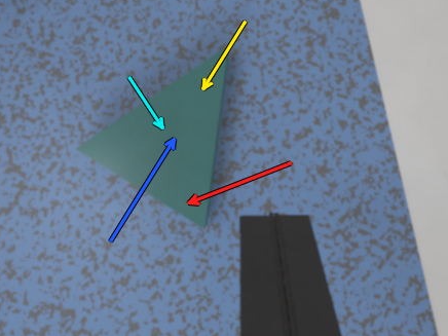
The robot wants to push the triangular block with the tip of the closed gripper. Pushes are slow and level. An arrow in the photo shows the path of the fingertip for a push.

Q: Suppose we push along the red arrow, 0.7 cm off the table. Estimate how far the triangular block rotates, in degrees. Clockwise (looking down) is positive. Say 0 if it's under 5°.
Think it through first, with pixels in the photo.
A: The push goes from [290, 163] to [189, 202].
In the photo, it goes mostly left.
The center of mass is at [172, 139].
The push's line passes below the center of mass.
Pushing left, below the center of mass, turns it clockwise.
Answer: 27
